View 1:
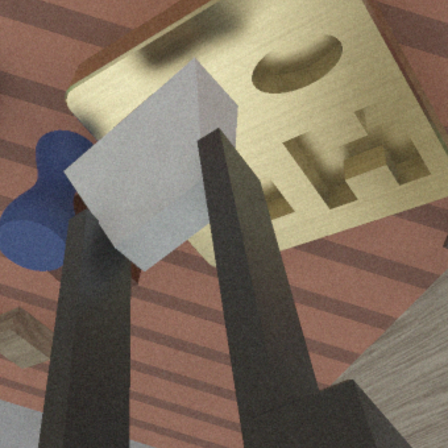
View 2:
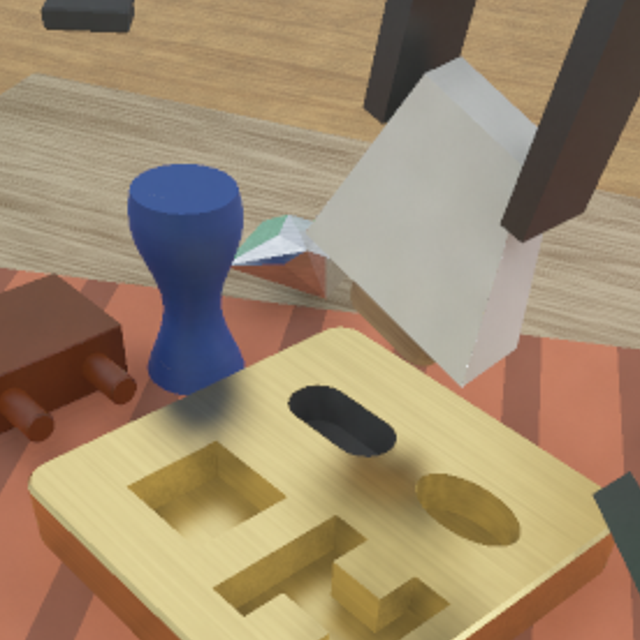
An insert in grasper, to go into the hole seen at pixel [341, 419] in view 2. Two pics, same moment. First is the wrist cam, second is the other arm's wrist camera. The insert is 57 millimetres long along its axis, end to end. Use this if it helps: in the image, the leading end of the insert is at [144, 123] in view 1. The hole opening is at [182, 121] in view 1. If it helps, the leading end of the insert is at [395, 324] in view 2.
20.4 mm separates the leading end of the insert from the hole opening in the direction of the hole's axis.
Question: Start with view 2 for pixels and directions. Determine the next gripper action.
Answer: Swing the insert's rear end 13° to the left and 14° away from the viewer, pivoting on its tip. Twist it 5° clockwise, as seen from its rear end. Move the insert 0.0111 m to the left and 0.0120 m toward the viewer. Then guide it straight in.

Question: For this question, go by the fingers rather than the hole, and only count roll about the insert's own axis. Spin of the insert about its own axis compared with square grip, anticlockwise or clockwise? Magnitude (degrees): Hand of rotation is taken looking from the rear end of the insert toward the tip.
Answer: anticlockwise, 5°
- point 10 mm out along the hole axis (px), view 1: [178, 138]
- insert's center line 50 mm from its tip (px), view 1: [168, 210]
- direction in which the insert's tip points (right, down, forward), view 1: [-0.07, -0.54, 0.84]
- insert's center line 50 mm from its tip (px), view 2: [478, 145]
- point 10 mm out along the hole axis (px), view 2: [344, 386]
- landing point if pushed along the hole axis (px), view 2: [387, 395]
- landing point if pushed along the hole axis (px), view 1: [155, 87]
